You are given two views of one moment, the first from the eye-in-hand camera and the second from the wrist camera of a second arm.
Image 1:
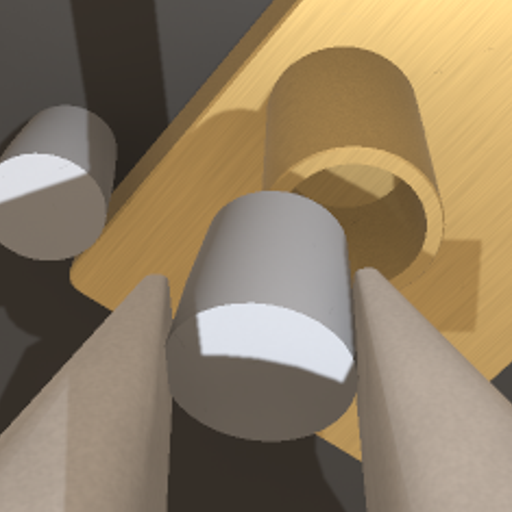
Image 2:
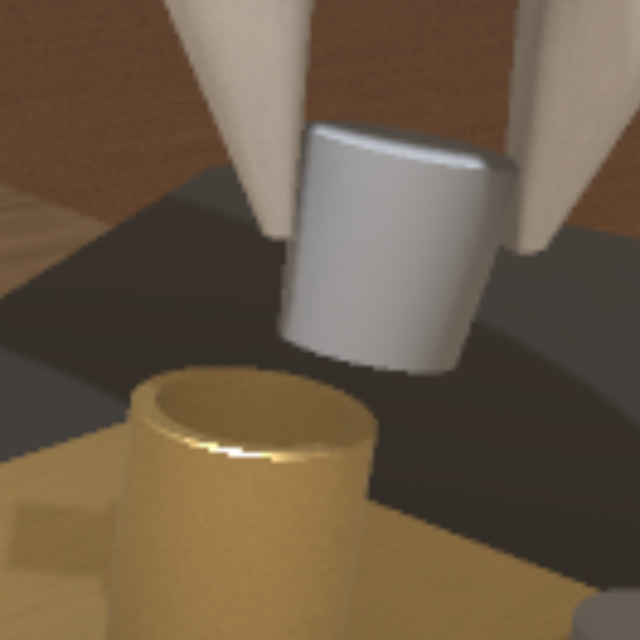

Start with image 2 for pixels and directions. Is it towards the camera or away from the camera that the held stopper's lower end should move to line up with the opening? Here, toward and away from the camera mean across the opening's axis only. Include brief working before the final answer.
Image 2: leading end at x=366, y=346, opening at x=254, y=408
Image 1: leading end at x=276, y=246, opening at x=352, y=228
Let g be the gap along the axis, d the offset away from image 2's camera, and s the offset to the right in image 2
s ≈ 13.1 mm
In image 2 it looks 9.5 mm out along the axis: 0.94 g + 0.35 d - 0.01 s = 9.5
In image 1 it looks 2.0 mm out along the axis: 0.57 g + 0.81 d - 0.14 s = 2.0
Solving: g = 11.5 mm, d = -3.4 mm
So: away
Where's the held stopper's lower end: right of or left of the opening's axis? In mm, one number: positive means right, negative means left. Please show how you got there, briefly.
Leading end at x=366, y=346, opening at x=254, y=408
Gap along the axis ≈ 11.6 mm
Pushed straight in, it lands at x=353, y=431
Its miss has a component of 101.7 px right
Scale that way ≈ 7.78 px/mm
Offset = 101.7 / 7.78 = 13.1 mm
So: 13.1
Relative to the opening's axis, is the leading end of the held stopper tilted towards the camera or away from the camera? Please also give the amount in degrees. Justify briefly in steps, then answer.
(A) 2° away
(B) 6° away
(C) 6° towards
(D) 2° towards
If it were straight, the held stopper would be seen about 72° from end-on
It's seen about 78° from end-on
Its tail end leans 78 - 72 = 6° away from the camera, so its leading end points towards the camera
So: C
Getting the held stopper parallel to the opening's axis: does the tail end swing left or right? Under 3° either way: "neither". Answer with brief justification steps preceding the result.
Leading end at x=366, y=346
20 mm back along its center line: x=402, y=190
If it were straight, that would be at x=391, y=192
The difference has a component of 11.1 px right
At about 8.22 px/mm, that's 11.1 / 8.22 = 1.4 mm
Its tail end leans asin(1.4 / 20) = 4° that way, so its leading end points left
So: left
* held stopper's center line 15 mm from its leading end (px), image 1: x=267, y=316
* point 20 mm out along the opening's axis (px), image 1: x=358, y=304
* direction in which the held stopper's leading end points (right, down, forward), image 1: [0.09, -0.47, 0.88]
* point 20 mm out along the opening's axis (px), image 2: x=274, y=261
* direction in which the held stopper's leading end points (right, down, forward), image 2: [-0.17, 0.92, 0.36]
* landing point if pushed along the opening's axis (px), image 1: x=278, y=205
